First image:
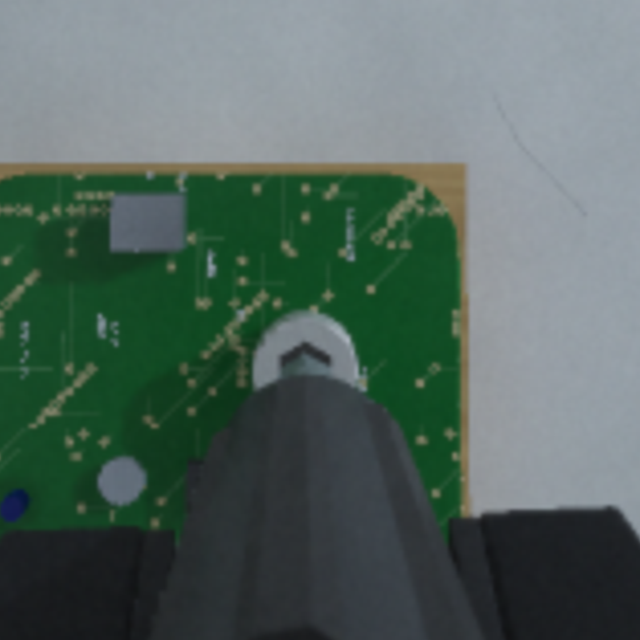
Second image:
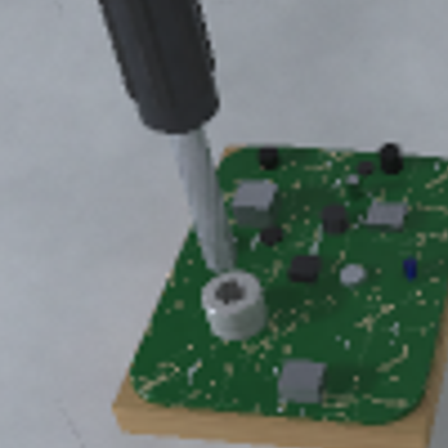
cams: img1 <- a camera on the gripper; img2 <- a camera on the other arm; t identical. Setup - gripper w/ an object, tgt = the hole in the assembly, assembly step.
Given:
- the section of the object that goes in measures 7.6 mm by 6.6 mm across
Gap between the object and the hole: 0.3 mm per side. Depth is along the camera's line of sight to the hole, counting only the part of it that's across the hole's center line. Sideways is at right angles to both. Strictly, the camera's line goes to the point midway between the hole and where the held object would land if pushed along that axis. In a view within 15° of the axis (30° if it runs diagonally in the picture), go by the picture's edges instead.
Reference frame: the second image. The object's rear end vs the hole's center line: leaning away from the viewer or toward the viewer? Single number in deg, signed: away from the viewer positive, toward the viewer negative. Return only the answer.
0

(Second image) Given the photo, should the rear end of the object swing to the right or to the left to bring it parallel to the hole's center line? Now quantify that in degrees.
0°

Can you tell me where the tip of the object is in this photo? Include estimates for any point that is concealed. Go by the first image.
[305, 383]

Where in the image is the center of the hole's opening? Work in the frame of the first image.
[305, 372]

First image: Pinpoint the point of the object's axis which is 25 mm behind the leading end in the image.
[306, 420]

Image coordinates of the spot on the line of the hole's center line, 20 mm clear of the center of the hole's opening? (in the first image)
[306, 398]

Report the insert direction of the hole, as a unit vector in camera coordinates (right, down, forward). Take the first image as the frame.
[-0.01, 0.08, 1.00]

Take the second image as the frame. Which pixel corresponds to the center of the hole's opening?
[231, 291]

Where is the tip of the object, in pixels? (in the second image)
[222, 262]

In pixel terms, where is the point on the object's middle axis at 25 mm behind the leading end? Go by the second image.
[201, 185]

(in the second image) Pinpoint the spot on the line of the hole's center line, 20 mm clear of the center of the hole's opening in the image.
[215, 233]

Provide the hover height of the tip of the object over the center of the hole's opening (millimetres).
10.5

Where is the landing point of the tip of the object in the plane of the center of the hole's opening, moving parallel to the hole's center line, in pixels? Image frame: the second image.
[231, 292]

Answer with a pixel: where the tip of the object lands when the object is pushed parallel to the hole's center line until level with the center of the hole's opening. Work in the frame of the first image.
[305, 371]
